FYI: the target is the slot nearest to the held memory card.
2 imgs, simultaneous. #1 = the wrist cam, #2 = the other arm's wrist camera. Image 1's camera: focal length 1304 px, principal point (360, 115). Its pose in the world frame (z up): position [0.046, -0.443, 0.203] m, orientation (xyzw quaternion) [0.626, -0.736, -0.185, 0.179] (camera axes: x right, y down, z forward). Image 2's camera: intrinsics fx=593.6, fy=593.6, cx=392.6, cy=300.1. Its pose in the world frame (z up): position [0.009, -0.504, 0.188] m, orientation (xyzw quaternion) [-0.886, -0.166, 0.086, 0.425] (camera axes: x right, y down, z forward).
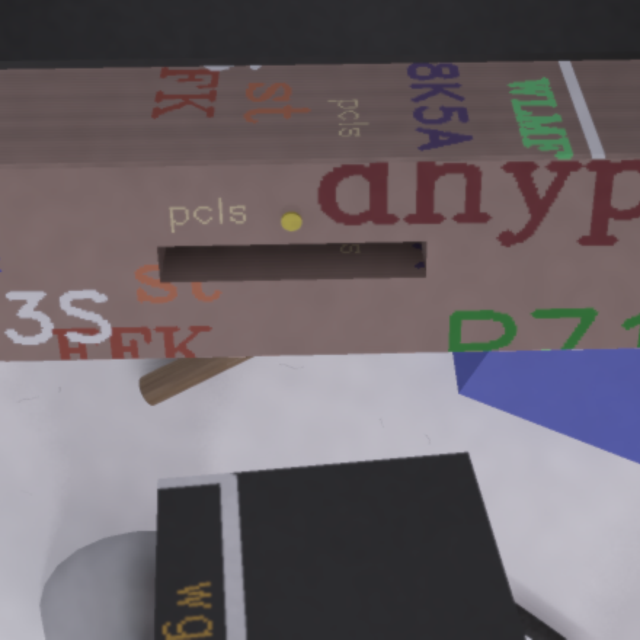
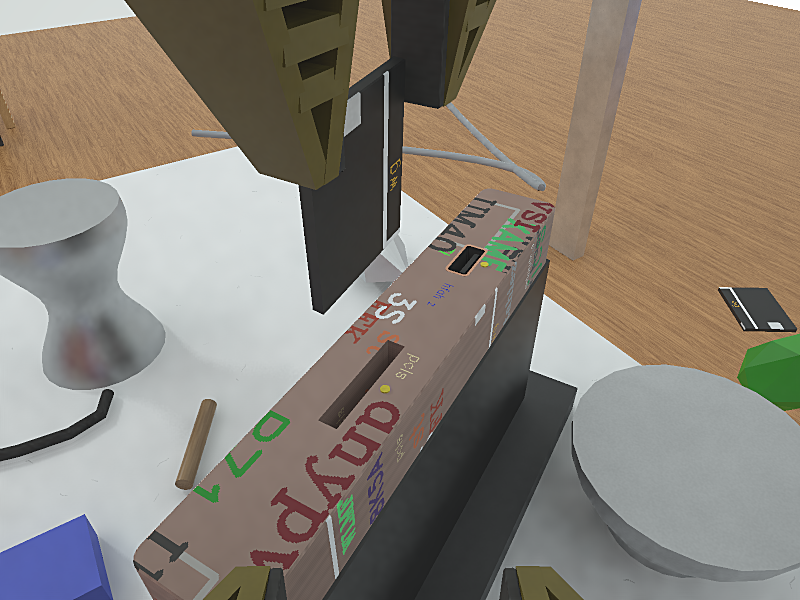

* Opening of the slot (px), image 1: (292, 262)
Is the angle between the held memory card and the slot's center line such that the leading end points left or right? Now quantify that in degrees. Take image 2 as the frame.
1° left
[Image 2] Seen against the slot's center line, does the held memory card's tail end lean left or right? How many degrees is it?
1° right
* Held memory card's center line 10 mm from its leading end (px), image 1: (328, 568)
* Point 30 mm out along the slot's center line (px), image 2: (357, 260)
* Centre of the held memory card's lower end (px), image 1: (315, 474)
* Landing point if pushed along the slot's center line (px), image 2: (366, 390)
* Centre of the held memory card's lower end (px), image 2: (359, 269)
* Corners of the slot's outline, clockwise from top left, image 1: (156, 246), (427, 241), (425, 277), (160, 282)
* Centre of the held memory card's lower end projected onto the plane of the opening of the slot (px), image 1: (314, 246)
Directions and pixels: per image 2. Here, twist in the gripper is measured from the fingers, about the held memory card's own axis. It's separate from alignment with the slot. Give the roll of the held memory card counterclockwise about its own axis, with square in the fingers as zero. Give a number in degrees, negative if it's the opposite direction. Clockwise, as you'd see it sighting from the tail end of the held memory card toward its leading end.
0
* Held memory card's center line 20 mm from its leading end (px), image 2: (356, 168)
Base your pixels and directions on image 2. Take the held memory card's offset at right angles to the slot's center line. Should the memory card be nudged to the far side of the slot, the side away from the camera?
Yes
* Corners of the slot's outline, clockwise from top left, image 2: (387, 339), (404, 346), (336, 429), (317, 420)
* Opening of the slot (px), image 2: (364, 381)
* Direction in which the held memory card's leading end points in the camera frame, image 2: [-0.02, 0.70, 0.72]
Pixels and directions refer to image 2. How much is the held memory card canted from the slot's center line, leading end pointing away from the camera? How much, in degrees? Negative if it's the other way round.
7
